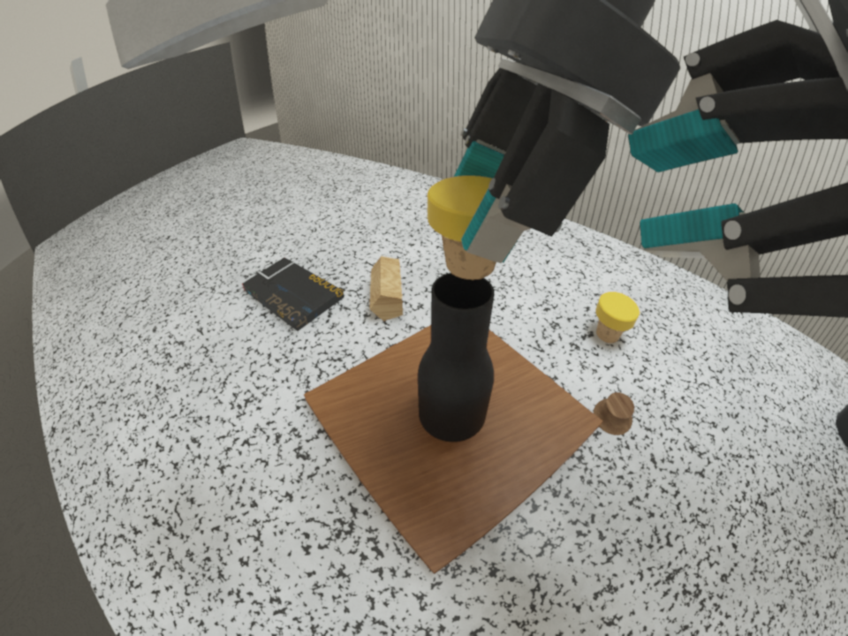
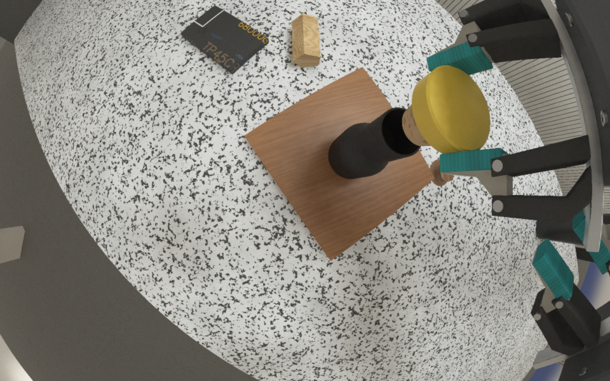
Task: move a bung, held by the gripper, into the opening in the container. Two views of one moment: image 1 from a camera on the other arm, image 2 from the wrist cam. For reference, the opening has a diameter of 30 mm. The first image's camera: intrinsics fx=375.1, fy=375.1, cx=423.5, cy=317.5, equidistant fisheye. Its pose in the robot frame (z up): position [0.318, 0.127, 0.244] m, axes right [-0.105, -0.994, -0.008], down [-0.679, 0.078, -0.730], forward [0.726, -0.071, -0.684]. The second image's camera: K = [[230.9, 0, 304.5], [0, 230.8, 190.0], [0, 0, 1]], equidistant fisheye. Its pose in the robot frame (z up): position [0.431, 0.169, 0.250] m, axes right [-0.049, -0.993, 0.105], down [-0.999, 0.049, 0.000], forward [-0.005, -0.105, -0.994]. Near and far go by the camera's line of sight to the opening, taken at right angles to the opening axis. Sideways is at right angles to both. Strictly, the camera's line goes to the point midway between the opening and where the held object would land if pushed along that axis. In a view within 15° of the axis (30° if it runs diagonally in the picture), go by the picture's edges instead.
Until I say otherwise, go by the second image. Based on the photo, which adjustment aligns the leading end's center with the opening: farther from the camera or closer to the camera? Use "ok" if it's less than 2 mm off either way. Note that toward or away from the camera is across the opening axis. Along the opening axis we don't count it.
closer

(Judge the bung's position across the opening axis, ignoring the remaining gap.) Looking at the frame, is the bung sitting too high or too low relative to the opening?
Too low

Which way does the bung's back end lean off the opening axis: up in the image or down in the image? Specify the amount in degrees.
0.1° down
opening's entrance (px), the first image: (463, 289)
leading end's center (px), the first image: (470, 264)
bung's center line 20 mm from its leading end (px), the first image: (473, 228)
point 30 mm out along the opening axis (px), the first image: (466, 239)
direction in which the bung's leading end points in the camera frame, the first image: [0.01, 0.73, 0.69]
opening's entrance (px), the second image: (402, 131)
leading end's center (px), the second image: (419, 125)
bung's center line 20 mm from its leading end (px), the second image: (440, 116)
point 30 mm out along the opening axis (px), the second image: (430, 118)
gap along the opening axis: 15.6 mm
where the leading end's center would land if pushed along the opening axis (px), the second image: (406, 131)
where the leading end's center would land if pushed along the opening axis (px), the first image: (468, 289)

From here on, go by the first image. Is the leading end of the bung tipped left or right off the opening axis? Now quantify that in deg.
0.2° right
